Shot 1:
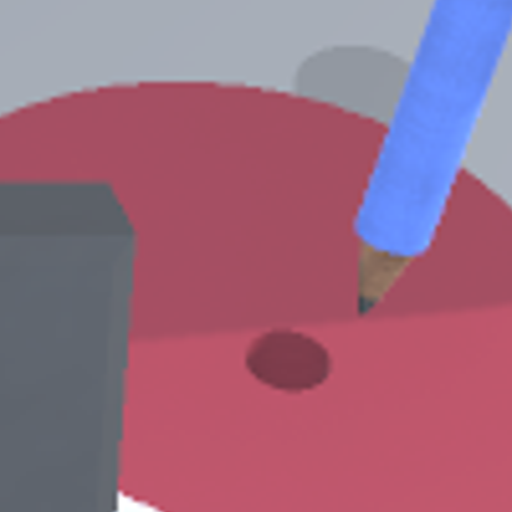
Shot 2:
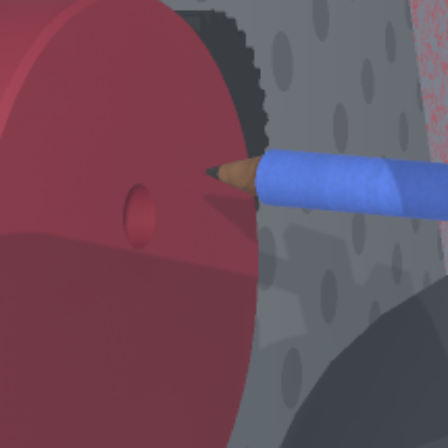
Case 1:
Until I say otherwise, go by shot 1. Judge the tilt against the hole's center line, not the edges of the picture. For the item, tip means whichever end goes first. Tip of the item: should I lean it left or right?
Right.

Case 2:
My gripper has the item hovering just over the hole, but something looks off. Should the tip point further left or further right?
Further right.

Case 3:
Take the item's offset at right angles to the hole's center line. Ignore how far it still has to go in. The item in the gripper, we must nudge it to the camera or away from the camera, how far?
Away from the camera, 3 mm.

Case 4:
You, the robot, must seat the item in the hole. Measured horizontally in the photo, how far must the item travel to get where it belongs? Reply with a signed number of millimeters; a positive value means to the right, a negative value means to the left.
-6 mm

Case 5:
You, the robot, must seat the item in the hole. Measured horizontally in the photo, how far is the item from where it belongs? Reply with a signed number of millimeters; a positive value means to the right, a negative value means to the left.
+6 mm

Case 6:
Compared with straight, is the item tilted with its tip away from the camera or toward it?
It's tilted with its tip toward the camera.

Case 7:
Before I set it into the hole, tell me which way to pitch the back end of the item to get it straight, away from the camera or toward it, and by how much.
Toward the camera by 11°

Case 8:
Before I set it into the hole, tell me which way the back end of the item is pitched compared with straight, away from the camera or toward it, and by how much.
Away from the camera by 11°
